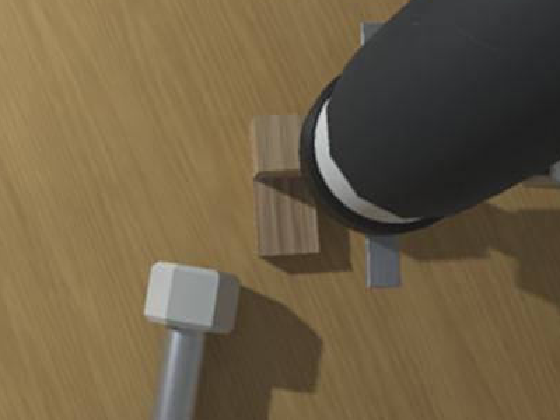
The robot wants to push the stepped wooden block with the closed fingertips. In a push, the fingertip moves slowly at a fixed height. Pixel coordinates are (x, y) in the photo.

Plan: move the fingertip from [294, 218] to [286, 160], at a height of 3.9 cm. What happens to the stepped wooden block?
It slides along with almost no turn.
